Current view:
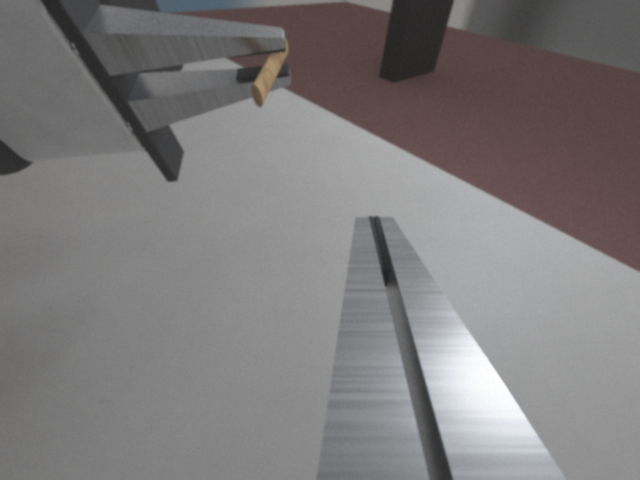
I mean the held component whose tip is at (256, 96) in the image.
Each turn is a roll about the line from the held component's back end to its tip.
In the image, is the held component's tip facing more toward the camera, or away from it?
toward
